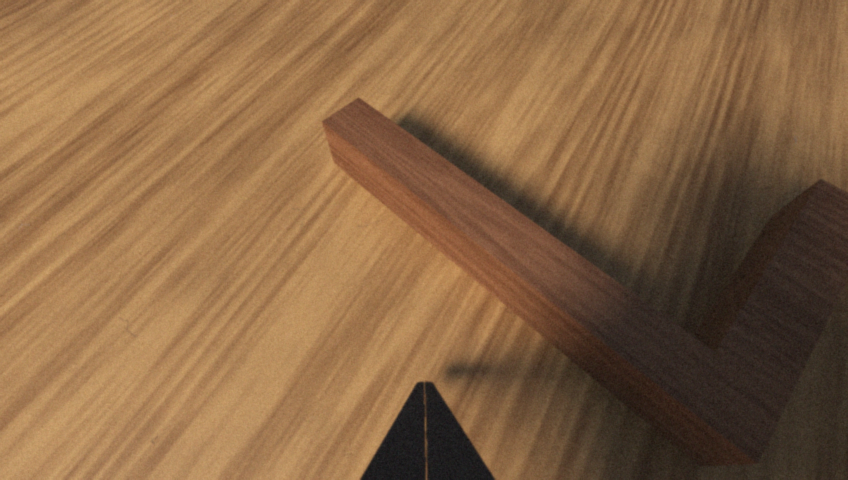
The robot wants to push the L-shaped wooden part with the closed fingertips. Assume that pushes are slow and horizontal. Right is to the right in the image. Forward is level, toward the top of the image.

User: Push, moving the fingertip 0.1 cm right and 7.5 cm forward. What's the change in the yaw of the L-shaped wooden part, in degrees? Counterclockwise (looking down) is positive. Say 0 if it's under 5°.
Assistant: -9
